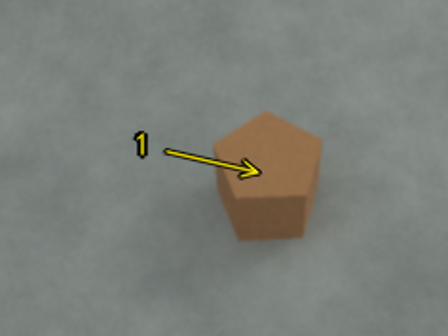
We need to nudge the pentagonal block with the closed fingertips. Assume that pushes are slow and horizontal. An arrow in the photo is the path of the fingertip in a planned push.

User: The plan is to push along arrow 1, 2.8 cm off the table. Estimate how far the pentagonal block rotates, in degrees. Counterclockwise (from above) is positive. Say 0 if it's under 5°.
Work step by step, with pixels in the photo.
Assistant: The push goes from (166, 151) to (257, 172).
In the photo, it goes mostly right.
The center of mass is at (268, 180). Projected to the push's height, it's at (268, 171).
The push's line passes through the center of mass.
Pushing right, through the center of mass, slides it with almost no turn.
Answer: 0
